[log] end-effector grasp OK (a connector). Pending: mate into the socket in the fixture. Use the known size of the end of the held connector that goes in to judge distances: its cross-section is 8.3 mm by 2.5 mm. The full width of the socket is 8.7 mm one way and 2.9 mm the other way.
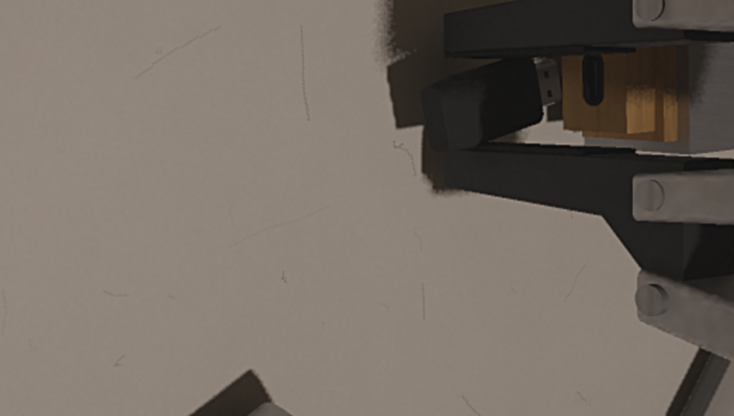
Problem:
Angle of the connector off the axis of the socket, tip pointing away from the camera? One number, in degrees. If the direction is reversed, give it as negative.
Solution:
-1
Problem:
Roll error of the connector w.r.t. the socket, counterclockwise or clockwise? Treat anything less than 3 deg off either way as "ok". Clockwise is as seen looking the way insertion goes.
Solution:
ok
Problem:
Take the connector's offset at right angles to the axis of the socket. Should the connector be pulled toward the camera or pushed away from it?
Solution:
pushed
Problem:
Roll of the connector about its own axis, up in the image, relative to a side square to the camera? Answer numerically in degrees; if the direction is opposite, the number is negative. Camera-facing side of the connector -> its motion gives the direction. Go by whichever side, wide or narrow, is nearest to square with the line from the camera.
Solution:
-14
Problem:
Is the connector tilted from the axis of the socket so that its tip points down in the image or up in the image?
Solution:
up
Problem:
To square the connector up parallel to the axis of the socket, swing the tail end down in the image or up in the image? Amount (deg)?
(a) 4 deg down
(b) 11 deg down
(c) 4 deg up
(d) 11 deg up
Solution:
d
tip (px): [554, 80]
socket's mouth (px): [593, 78]
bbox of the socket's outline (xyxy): [586, 56, 599, 100]
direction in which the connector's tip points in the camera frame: [0.85, -0.24, 0.46]
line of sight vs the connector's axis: 43 deg
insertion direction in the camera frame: [0.87, -0.05, 0.49]
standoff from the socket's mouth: 11.3 mm
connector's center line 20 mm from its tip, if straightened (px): [476, 84]
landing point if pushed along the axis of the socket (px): [596, 77]
